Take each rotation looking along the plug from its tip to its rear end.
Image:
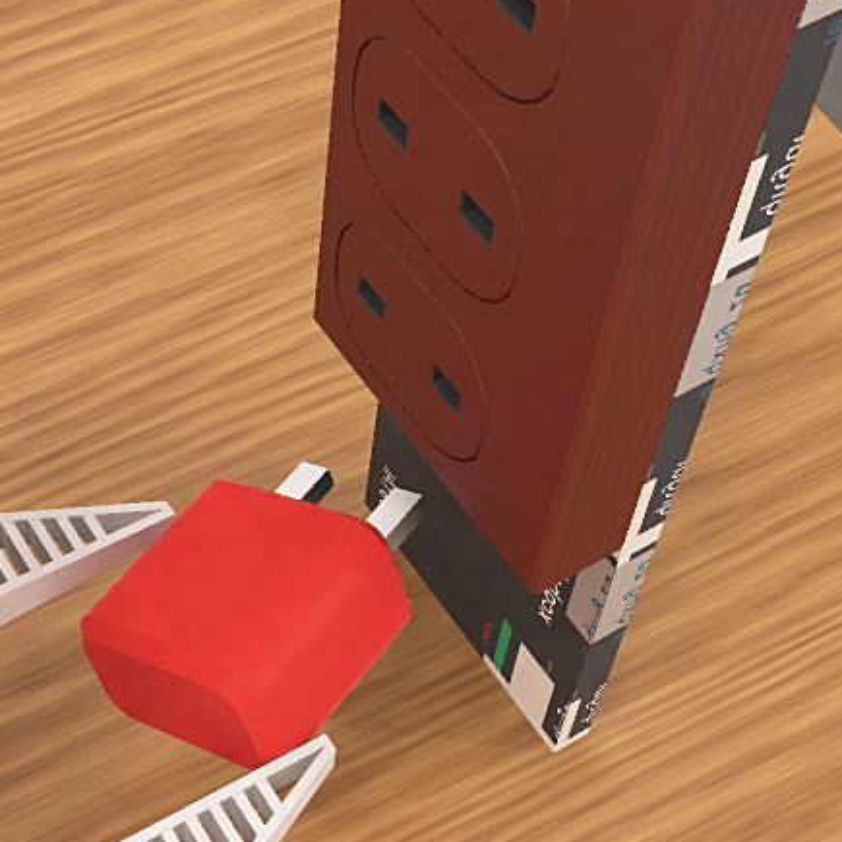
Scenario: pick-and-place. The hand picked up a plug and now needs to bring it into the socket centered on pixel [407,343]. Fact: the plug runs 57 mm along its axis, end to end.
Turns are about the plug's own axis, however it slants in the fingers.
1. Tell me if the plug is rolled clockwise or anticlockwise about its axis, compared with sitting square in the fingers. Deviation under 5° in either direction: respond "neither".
clockwise
